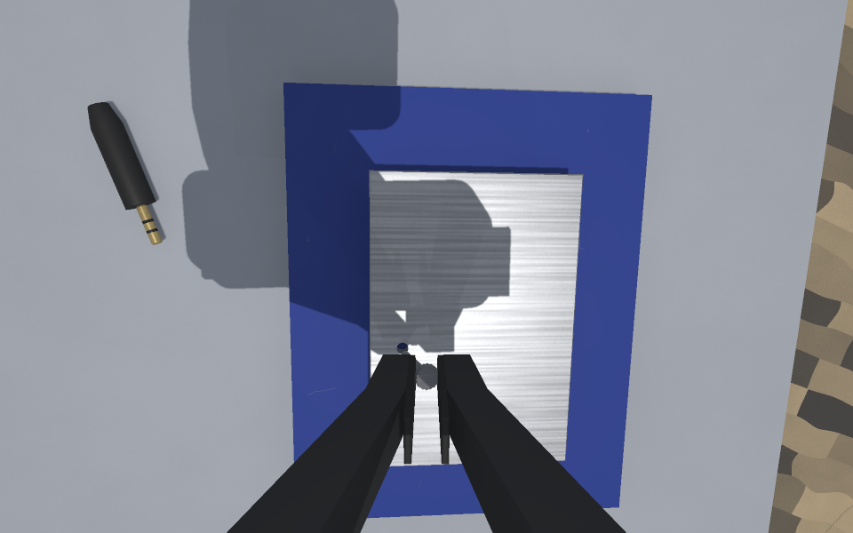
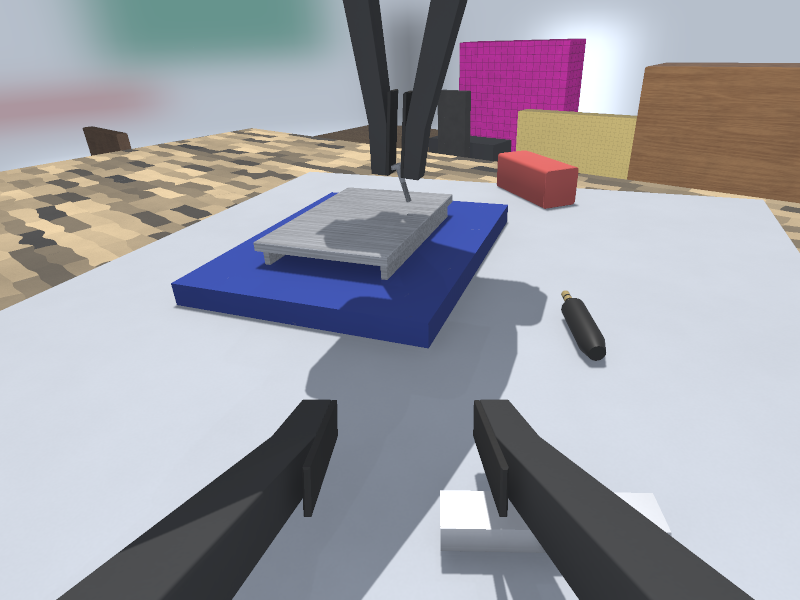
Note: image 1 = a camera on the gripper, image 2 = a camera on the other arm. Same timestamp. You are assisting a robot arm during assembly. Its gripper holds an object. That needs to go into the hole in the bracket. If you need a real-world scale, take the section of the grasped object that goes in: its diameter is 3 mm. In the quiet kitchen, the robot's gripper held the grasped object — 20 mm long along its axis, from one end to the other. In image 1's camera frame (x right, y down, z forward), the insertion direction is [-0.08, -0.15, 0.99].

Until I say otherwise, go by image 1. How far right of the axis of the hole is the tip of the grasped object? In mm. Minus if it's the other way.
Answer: +0.5
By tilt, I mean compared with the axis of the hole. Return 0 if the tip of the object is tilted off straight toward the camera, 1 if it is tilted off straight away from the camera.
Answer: 0
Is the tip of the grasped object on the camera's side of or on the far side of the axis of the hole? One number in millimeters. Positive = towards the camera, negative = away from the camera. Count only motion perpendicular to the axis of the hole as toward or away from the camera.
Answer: -0.1
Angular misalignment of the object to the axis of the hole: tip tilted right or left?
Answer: left
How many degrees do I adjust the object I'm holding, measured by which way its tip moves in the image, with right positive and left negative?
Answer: 17°
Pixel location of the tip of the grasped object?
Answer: x=404, y=355
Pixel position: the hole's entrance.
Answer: x=402, y=348
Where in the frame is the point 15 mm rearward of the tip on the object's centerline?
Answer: x=421, y=371
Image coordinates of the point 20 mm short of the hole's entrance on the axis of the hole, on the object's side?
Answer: x=404, y=369
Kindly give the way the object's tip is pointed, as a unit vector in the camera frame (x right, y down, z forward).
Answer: [-0.37, -0.15, 0.92]
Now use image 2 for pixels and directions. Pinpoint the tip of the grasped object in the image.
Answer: x=409, y=201
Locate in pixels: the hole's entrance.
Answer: x=410, y=214
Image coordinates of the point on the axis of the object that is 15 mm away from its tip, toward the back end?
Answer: x=400, y=173
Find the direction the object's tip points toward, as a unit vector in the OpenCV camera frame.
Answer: [0.30, 0.89, 0.35]
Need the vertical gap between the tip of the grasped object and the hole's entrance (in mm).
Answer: 7.0
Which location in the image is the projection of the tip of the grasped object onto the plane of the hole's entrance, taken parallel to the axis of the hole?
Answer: x=409, y=214
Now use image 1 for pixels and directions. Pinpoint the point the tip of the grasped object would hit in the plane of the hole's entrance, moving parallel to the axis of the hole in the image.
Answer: x=404, y=348
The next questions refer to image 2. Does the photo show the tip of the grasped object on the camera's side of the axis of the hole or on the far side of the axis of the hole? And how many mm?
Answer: 0.2 mm to the far side
